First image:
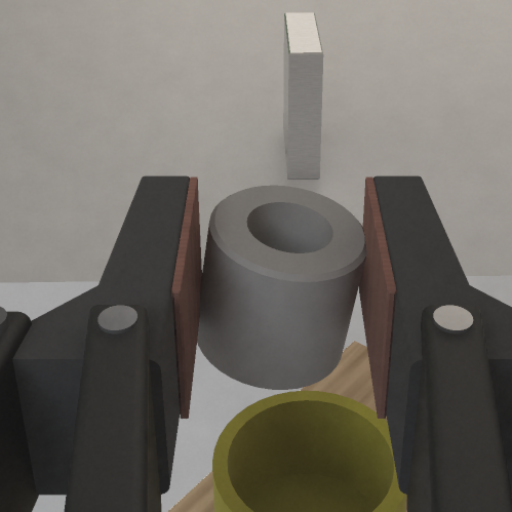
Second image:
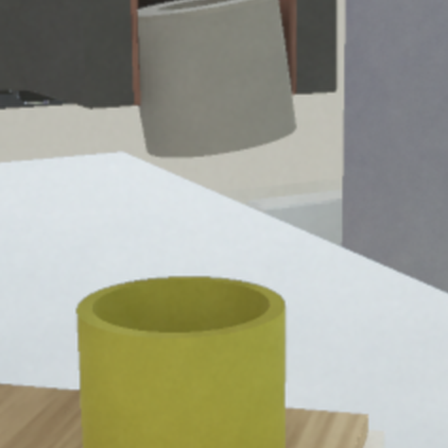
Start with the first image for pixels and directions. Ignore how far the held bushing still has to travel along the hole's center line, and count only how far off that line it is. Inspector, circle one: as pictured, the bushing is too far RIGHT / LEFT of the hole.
Left

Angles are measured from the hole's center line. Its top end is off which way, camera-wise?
Toward the camera.

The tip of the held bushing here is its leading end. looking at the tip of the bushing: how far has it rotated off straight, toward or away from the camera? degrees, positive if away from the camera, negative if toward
+2°

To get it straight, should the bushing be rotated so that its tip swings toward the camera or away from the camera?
Toward the camera

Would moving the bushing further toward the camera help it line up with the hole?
Yes

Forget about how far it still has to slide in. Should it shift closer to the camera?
Yes

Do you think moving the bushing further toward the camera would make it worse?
No

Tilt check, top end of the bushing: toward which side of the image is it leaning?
Right

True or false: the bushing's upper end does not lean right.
false

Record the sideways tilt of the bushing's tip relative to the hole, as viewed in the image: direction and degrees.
Left, 8°
